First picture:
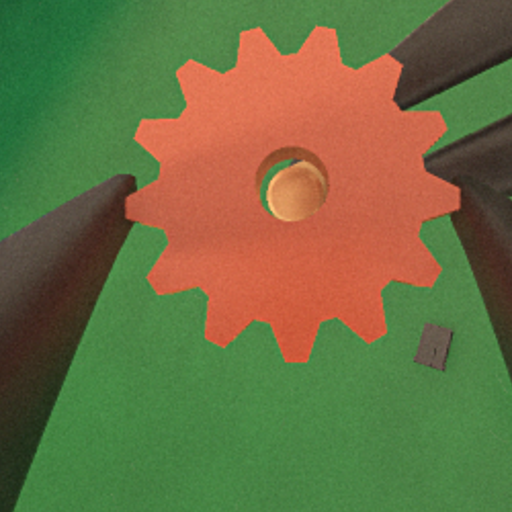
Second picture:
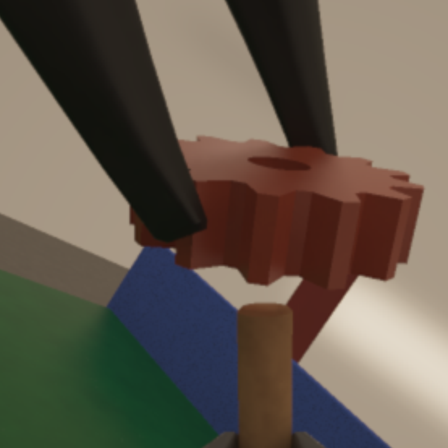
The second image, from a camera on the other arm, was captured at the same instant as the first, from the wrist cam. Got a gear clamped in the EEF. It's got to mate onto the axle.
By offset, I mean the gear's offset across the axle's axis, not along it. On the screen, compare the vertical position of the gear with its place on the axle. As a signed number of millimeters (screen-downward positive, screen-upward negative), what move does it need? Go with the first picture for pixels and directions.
+2 mm
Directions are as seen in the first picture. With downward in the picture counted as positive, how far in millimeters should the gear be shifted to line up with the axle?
+2 mm
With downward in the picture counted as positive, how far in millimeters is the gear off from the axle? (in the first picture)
-2 mm
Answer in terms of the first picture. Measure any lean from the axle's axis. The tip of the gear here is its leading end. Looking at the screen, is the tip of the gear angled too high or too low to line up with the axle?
Too low
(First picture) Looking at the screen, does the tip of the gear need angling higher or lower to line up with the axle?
Higher
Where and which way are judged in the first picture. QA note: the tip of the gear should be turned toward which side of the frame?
Right
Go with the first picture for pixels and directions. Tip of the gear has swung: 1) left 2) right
1
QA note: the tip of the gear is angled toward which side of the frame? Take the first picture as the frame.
Left
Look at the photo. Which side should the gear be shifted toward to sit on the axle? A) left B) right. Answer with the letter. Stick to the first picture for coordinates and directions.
A
